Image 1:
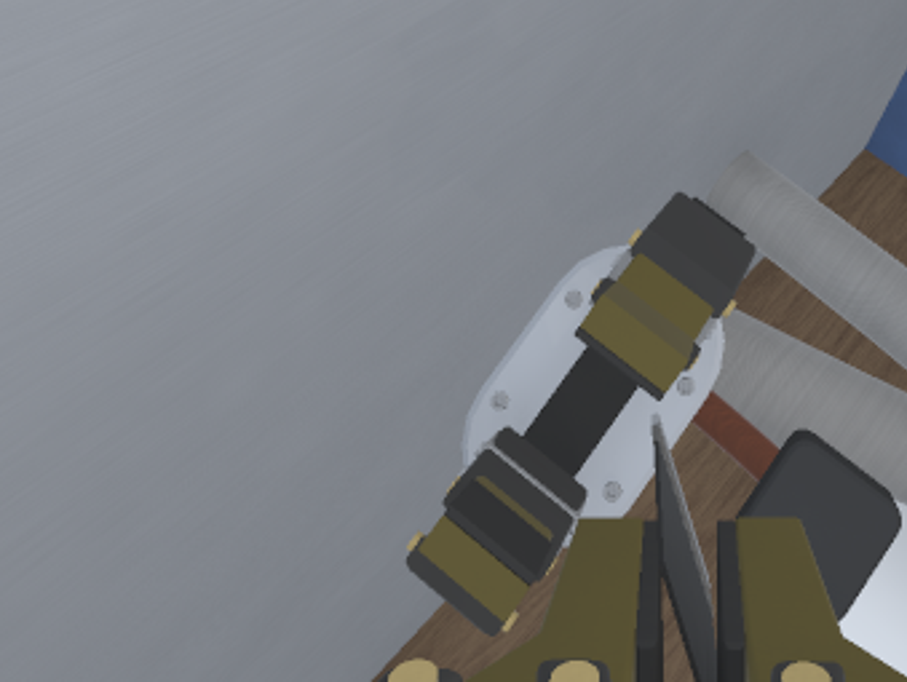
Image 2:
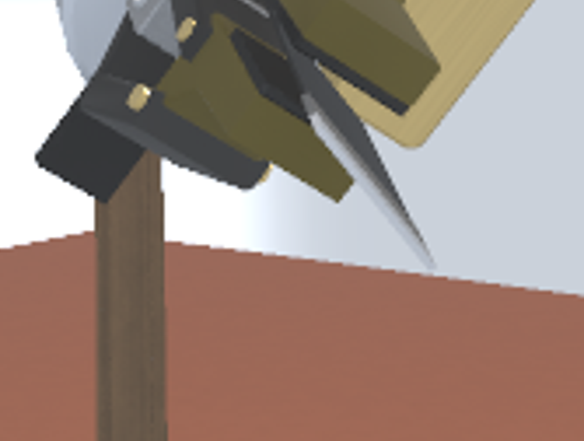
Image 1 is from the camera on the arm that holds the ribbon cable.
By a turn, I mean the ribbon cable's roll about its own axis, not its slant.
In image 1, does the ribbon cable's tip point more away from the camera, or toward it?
away
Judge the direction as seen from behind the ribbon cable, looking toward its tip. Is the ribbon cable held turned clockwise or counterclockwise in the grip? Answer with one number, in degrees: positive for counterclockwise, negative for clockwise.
17
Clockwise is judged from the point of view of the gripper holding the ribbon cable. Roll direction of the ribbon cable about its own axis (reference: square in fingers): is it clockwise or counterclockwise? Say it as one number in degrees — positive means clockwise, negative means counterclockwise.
-17
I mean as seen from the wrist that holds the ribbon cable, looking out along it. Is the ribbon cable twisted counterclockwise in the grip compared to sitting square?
yes
